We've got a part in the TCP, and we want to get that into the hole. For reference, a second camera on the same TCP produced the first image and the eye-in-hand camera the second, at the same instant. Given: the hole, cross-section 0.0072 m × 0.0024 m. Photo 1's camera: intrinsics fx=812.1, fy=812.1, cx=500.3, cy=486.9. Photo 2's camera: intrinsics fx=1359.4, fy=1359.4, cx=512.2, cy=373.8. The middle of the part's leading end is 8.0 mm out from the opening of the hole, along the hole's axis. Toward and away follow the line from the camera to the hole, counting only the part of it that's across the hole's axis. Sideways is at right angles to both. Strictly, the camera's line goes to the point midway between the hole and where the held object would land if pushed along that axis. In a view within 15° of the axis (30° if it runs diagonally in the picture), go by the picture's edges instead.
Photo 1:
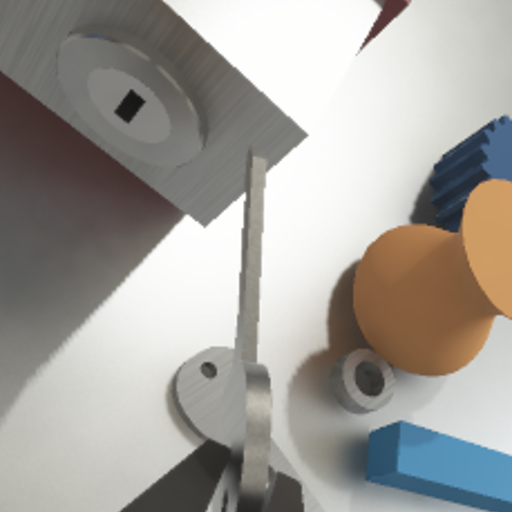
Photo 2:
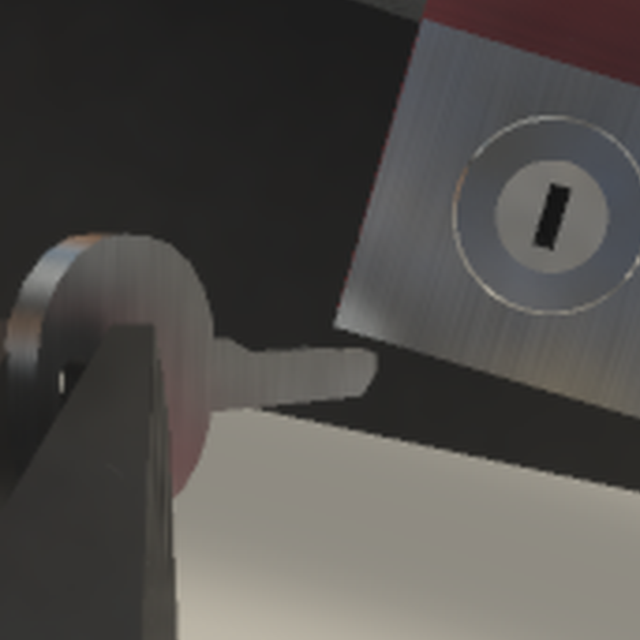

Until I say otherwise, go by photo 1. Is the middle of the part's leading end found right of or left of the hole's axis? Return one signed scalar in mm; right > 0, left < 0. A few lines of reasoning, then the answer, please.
Tip at (255, 151), hole at (129, 106)
Gap along the axis ≈ 8.0 mm
Pushed straight in, it lands at (278, 113)
Its miss has a component of 127.6 px right
Scale that way ≈ 7.86 px/mm
Offset = 127.6 / 7.86 = 16.2 mm
Answer: 16.2
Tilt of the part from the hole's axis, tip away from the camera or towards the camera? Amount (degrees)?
towards, 2 degrees
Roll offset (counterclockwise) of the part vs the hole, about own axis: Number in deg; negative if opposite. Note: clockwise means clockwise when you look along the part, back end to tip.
16
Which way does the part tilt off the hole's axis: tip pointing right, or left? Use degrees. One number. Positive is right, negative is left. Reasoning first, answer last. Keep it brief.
Tip at (255, 151)
30 mm back along its center line: (244, 356)
If it were straight, that would be at (156, 315)
The difference has a component of 97.7 px right
At about 8.53 px/mm, that's 97.7 / 8.53 = 11.5 mm
Its back end leans asin(11.5 / 30) = 23° that way, so its tip points left
Answer: -23
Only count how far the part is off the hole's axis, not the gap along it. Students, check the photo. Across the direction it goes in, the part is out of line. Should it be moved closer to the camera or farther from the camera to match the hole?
Farther
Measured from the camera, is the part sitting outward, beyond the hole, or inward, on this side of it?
Inward
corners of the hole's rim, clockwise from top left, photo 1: (131, 88), (146, 101), (128, 124), (113, 112)
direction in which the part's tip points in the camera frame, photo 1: [-0.02, -0.98, 0.21]
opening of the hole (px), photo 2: (551, 216)
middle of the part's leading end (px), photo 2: (368, 363)
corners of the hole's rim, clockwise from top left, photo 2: (551, 182), (571, 189), (552, 250), (532, 244)
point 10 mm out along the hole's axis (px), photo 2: (555, 220)
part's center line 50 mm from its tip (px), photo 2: (59, 382)
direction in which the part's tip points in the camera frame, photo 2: [0.35, -0.04, 0.93]
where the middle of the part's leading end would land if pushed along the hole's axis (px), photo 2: (374, 352)
